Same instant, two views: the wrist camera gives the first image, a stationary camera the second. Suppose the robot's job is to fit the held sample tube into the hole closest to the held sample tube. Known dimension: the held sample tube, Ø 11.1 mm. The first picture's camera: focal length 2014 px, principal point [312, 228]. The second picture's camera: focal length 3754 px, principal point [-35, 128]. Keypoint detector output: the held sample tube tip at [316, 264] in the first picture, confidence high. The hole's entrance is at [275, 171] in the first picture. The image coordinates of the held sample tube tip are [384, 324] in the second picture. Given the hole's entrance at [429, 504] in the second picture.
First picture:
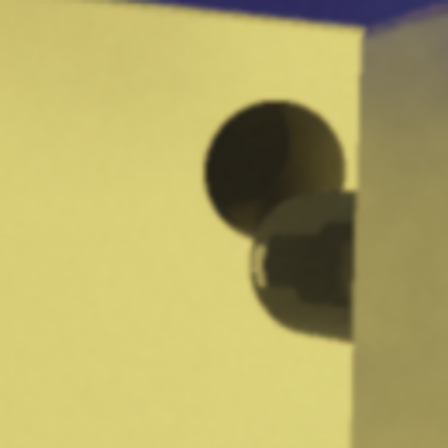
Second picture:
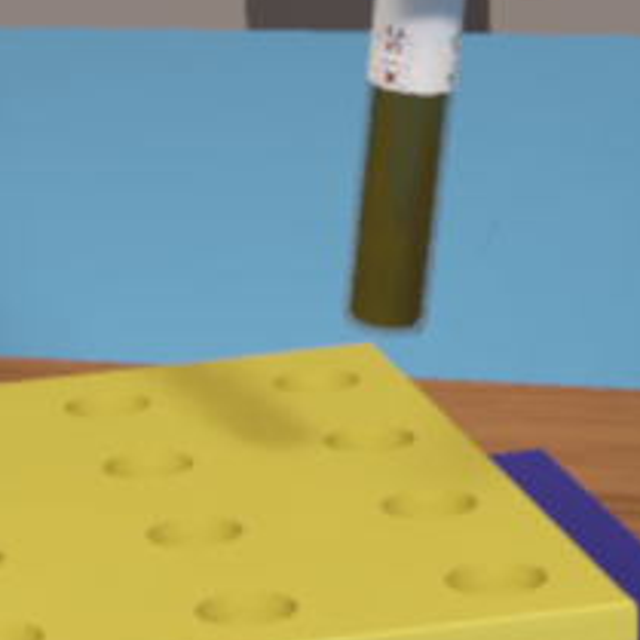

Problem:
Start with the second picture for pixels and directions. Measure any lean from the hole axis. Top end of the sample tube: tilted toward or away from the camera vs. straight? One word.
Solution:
toward

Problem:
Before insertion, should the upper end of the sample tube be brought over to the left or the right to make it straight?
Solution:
left

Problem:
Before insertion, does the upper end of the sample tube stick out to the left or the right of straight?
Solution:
right

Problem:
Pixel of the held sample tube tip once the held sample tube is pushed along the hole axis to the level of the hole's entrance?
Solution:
[394, 507]

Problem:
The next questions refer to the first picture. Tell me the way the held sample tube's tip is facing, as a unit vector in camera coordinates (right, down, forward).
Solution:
[-0.28, 0.00, 0.96]

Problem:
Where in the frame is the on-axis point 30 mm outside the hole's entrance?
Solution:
[341, 212]

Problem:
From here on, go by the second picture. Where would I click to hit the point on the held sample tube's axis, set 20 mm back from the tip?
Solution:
[400, 178]

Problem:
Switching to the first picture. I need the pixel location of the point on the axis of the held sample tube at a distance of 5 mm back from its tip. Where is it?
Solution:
[335, 265]

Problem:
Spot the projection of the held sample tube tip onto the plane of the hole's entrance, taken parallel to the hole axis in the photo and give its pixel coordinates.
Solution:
[264, 223]

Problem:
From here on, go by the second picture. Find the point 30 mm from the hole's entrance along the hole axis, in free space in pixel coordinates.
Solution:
[417, 284]

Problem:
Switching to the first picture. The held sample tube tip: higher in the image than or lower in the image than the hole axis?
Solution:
Lower

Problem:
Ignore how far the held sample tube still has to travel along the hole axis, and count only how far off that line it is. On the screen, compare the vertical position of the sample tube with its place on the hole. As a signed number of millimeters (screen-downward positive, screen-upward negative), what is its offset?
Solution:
+5 mm
